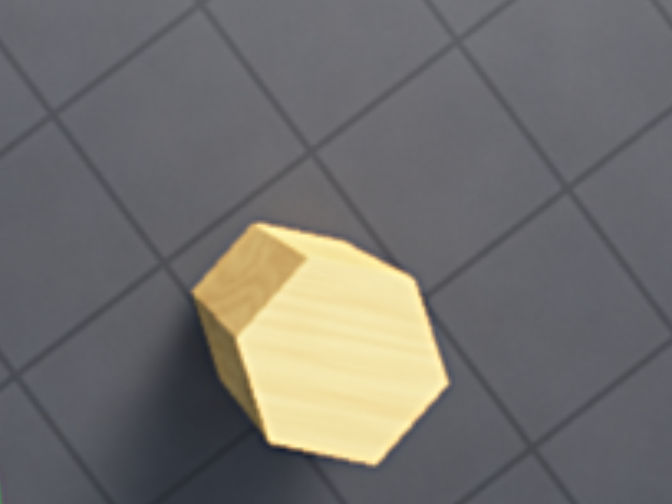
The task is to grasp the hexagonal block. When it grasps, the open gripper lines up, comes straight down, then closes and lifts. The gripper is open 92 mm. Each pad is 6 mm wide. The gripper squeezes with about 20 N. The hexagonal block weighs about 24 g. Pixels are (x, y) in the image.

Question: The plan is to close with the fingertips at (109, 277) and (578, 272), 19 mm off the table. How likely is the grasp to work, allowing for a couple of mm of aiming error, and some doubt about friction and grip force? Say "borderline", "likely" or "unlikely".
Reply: borderline
